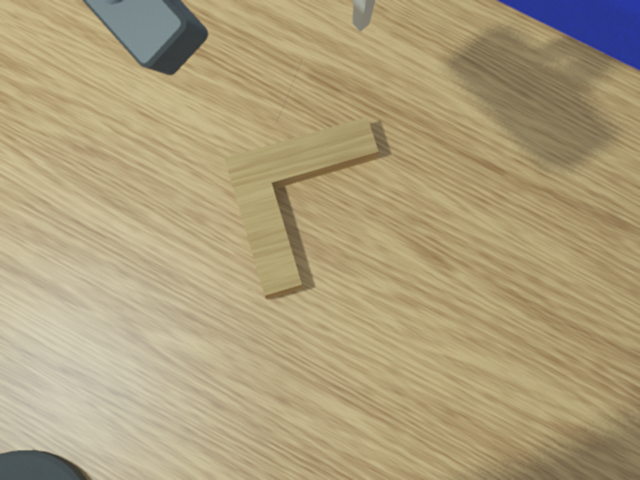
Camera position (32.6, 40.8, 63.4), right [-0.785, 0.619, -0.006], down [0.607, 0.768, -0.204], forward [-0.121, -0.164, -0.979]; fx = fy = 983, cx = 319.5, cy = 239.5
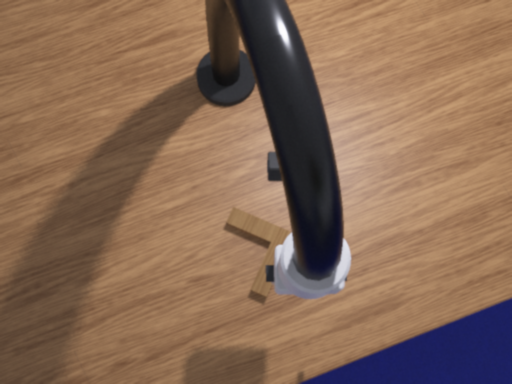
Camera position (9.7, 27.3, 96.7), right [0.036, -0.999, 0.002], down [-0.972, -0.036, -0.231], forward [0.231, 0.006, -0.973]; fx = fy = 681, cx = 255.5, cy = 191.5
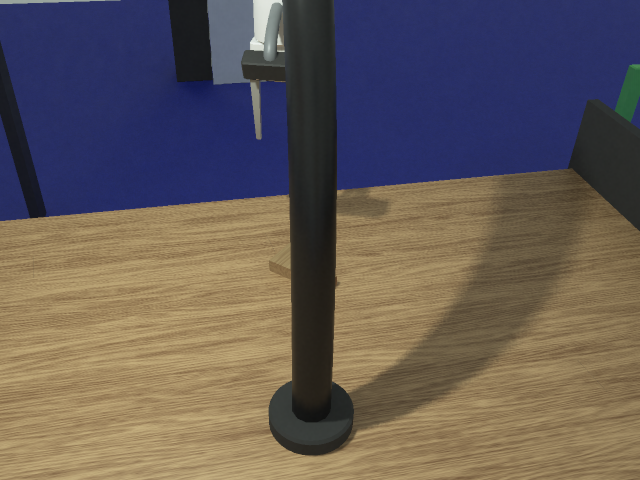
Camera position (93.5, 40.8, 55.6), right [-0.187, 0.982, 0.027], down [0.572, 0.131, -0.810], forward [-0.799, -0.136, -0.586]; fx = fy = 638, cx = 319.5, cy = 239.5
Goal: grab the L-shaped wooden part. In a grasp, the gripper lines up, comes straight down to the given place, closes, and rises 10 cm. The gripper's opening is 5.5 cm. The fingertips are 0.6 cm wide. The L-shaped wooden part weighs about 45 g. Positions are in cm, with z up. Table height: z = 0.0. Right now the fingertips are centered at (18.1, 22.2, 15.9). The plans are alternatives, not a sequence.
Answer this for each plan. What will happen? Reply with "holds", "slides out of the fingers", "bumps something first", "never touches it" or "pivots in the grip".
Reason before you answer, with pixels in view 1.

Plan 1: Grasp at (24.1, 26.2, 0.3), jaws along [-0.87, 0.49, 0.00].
Open fingertips: (249, 194) and (331, 181)
Their height above the table: 0.3 cm
Way in: a finger hits the L-shaped wooden part at (240, 193).
Answer: bumps something first

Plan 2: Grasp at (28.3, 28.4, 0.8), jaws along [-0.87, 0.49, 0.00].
Open fingertips: (217, 256) and (301, 243)
Their height above the table: 0.8 cm
Way in: clear.
The fingers overlap it by 1.0 cm from their tips.
Width at the pads: 2.4 cm
Once gripped, the pads press on it head-on.
Weight: about 45 g
Center of mass: (288, 192), 3.9 cm horizontally from the middle of where it's gripped
The pads can hold that.
Answer: holds

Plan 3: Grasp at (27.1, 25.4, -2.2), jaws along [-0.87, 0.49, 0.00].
Open fingertips: (209, 220) and (288, 208)
Their height above the table: -2.2 cm
Way in: a finger hits the table at (295, 202).
Answer: bumps something first
